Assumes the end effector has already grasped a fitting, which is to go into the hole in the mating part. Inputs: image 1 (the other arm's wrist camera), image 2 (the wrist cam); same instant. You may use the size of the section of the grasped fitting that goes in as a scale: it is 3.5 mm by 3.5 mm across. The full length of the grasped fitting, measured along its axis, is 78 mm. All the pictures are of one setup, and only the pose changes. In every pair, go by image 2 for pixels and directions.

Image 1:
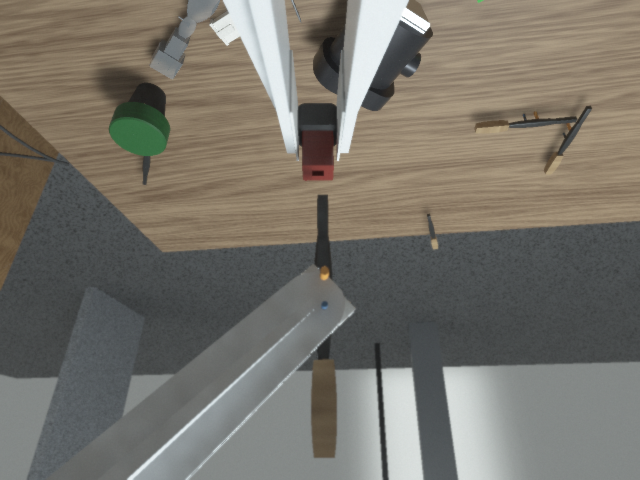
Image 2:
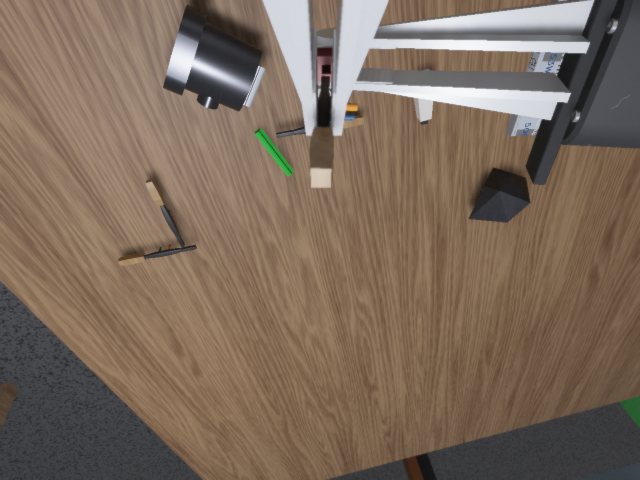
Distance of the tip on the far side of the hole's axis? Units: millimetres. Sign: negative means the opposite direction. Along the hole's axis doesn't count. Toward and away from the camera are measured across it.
1.5
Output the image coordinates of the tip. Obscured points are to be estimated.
(325, 80)
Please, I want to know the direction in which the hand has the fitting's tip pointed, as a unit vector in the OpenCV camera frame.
[0.02, -0.65, 0.76]

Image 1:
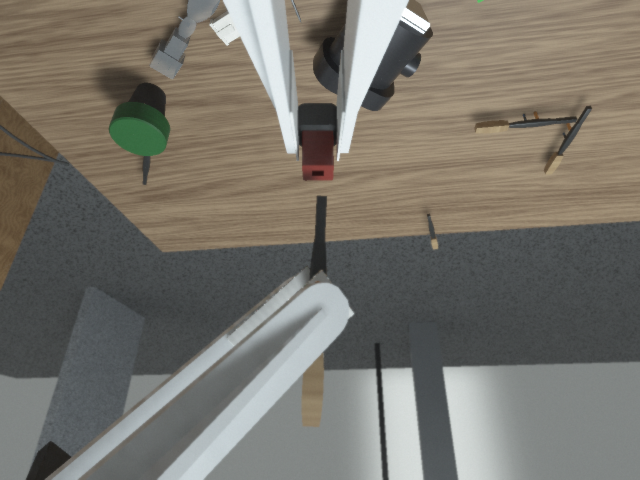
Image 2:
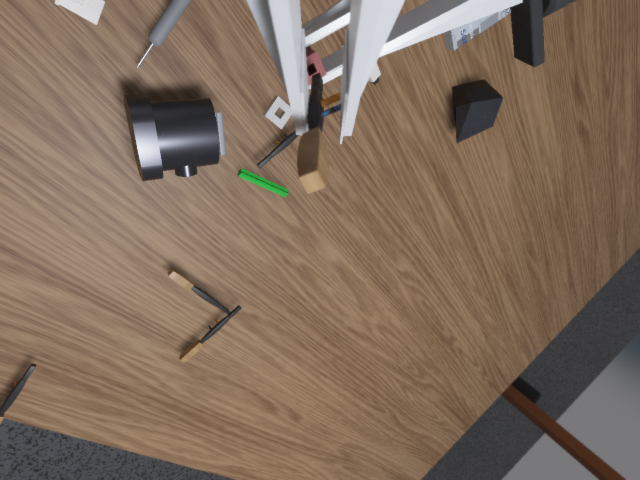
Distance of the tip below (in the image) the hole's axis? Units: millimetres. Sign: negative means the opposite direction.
1.5
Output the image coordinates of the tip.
(317, 77)
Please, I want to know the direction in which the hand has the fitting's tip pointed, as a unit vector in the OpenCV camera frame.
[0.01, -0.67, 0.74]

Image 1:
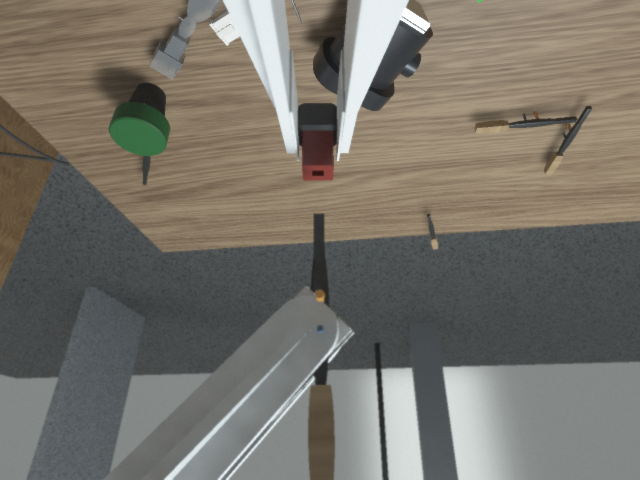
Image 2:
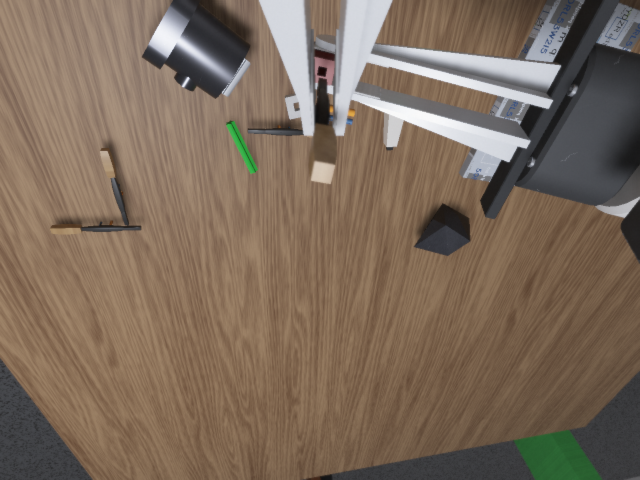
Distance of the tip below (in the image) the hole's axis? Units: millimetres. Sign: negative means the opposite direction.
0.1
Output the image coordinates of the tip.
(322, 82)
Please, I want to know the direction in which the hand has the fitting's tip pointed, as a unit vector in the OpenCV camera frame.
[0.00, -0.63, 0.78]

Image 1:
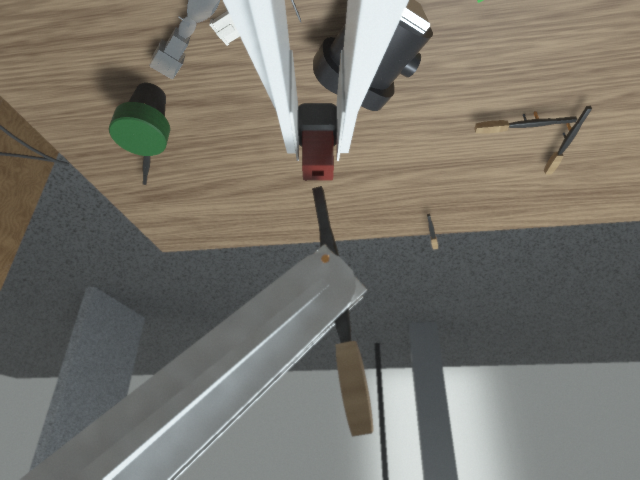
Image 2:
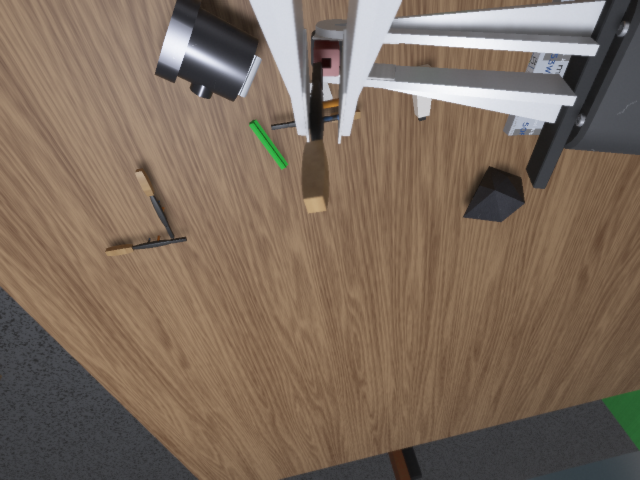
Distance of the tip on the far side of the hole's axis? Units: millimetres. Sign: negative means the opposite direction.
0.0
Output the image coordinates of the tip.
(317, 66)
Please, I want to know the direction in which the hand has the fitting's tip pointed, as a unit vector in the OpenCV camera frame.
[0.00, -0.78, 0.63]

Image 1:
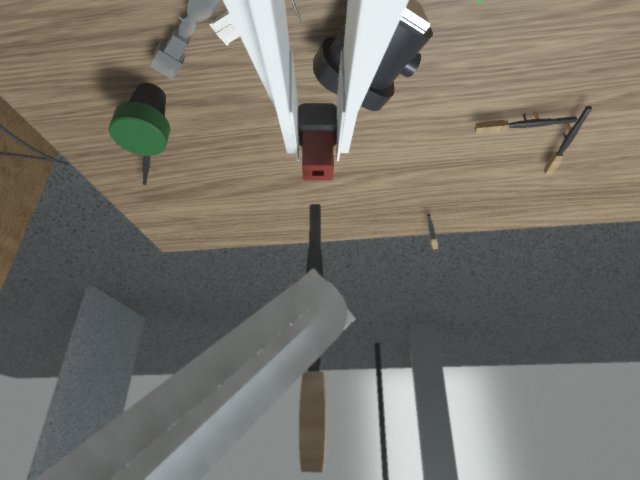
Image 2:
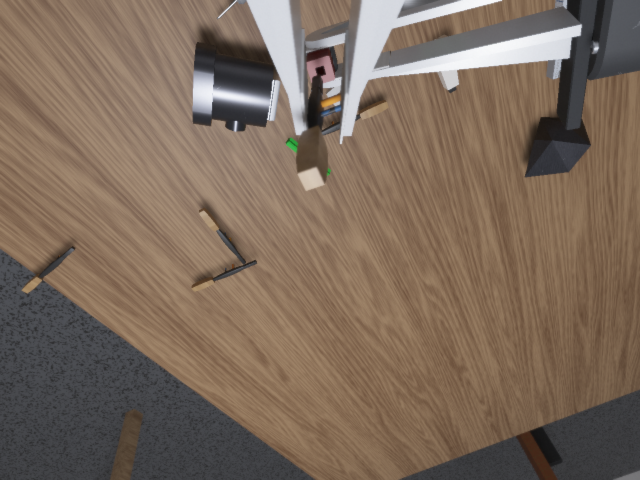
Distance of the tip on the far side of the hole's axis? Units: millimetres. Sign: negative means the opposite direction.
-0.6
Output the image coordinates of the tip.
(317, 79)
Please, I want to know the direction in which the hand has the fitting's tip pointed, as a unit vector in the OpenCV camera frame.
[0.01, -0.66, 0.75]

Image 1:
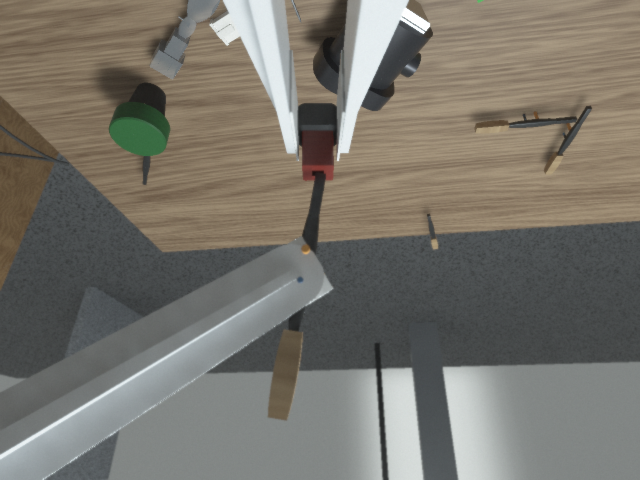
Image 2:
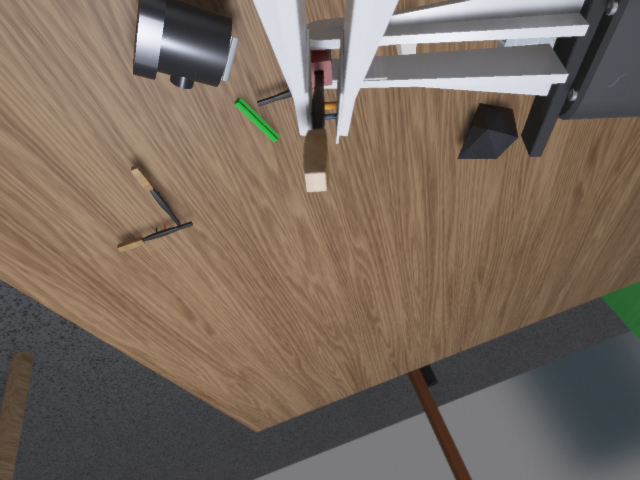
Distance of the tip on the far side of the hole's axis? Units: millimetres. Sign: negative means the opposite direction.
1.0
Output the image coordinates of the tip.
(319, 77)
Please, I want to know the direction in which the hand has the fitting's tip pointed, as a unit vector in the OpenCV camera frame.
[0.01, -0.67, 0.74]
